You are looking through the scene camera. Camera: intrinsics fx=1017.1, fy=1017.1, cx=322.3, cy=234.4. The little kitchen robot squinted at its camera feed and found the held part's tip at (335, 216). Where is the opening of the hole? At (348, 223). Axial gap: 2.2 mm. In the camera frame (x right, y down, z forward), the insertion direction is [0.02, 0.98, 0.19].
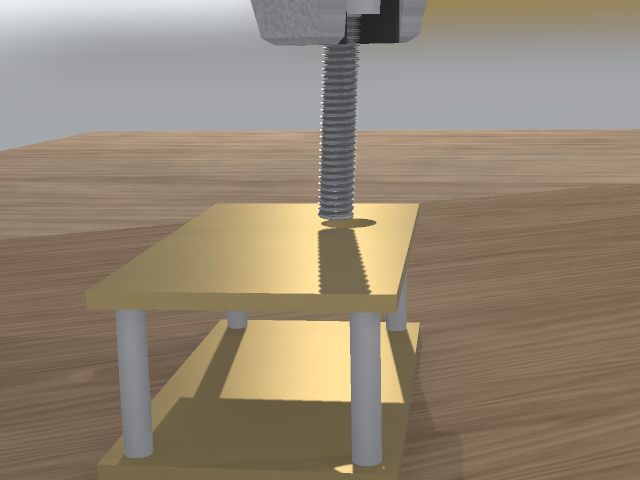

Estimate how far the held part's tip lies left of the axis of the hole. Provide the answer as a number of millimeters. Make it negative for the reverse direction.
2.8
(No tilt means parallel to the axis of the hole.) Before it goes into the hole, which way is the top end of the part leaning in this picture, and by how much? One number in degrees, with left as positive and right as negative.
-3°
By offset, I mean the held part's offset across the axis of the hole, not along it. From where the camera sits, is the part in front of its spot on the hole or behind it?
in front
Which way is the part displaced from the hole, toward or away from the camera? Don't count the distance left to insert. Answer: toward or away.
toward
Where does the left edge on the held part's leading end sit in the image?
(317, 215)
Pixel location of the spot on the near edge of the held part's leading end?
(335, 220)
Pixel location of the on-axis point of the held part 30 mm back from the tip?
(340, 75)
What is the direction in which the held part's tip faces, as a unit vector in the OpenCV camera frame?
[-0.03, 0.97, 0.24]
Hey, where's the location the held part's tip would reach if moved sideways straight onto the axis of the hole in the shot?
(348, 213)
